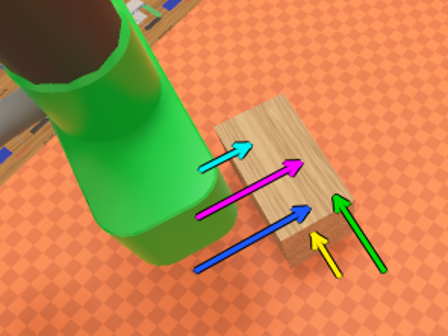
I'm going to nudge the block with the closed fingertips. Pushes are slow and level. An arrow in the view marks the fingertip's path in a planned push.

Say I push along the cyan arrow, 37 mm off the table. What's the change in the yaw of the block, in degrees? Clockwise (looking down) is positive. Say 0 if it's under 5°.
21
